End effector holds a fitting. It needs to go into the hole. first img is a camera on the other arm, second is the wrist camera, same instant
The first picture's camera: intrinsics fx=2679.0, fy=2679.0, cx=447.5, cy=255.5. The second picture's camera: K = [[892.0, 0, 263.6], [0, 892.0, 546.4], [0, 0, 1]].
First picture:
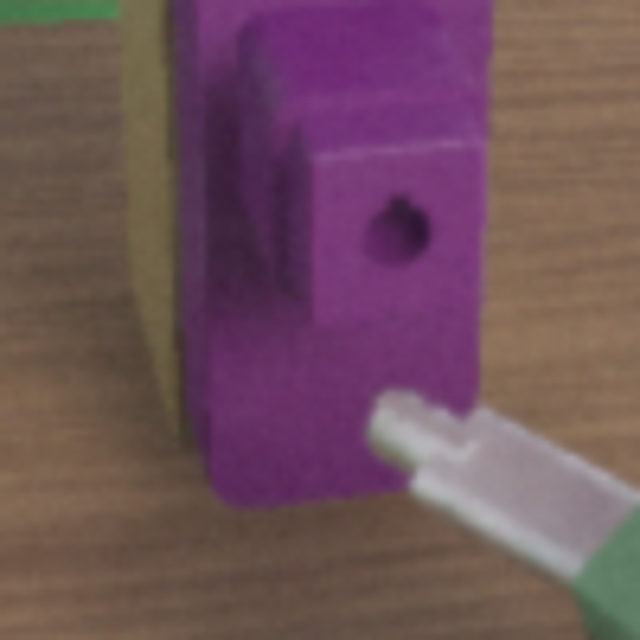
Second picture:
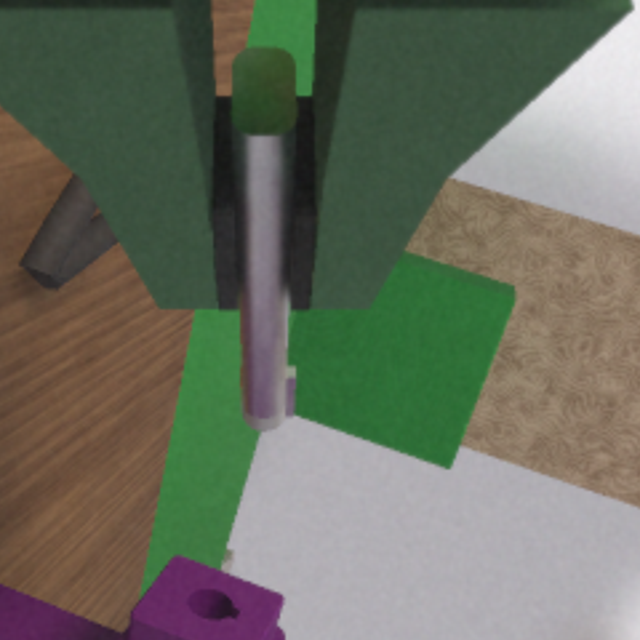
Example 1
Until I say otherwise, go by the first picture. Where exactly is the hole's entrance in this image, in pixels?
(397, 236)
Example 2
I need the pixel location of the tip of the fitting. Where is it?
(391, 422)
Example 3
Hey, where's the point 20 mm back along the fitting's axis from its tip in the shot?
(556, 517)
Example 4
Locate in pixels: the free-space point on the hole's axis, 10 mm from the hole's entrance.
(421, 287)
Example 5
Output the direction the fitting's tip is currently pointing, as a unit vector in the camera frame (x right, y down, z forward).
[-0.73, -0.37, 0.57]
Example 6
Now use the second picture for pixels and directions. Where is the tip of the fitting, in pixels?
(264, 412)
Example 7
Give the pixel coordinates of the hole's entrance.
(210, 604)
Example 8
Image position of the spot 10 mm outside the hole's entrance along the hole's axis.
(221, 555)
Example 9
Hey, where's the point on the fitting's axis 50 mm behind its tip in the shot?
(264, 137)
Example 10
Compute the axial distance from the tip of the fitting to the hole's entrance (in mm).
31.3 mm
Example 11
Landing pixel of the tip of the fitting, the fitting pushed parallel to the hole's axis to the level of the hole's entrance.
(225, 576)
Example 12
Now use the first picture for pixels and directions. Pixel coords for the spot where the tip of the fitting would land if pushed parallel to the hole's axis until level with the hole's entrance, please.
(321, 247)
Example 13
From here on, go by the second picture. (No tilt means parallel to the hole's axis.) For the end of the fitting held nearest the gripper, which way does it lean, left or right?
left
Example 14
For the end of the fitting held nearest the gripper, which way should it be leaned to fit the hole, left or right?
right
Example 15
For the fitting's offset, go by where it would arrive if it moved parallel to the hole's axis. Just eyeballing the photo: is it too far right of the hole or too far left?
It's too far right.
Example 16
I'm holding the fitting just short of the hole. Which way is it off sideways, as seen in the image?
Right.
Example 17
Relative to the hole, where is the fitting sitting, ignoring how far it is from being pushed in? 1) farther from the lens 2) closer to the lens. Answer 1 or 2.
1
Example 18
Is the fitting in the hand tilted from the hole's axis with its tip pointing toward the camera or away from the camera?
Away
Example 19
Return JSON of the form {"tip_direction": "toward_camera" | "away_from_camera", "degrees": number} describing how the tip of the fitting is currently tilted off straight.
{"tip_direction": "away_from_camera", "degrees": 32}
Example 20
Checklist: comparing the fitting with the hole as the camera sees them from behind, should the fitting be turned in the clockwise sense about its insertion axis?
Yes
